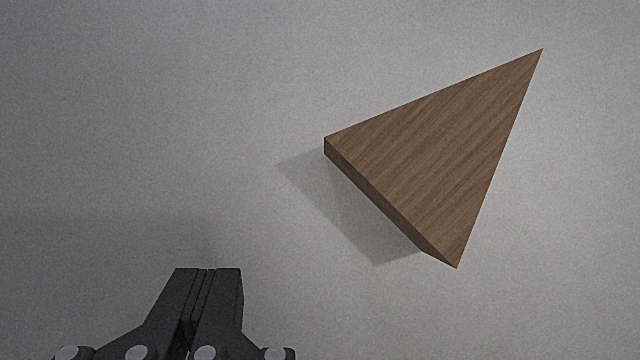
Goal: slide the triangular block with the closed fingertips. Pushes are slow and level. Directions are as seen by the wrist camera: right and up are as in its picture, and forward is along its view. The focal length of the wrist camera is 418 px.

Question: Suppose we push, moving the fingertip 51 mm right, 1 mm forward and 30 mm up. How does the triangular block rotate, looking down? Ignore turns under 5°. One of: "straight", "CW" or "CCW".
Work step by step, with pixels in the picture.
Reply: The push goes from [210, 284] to [386, 181].
In the picture, it goes mostly right.
The center of mass is at [423, 157].
The push's line passes through the center of mass.
Pushing right, through the center of mass, slides it with almost no turn.
Answer: straight

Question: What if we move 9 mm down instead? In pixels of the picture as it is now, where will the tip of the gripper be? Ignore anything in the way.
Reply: [210, 315]

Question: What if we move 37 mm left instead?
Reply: [81, 284]

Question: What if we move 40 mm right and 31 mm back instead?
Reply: [356, 321]

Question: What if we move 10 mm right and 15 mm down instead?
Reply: [245, 337]
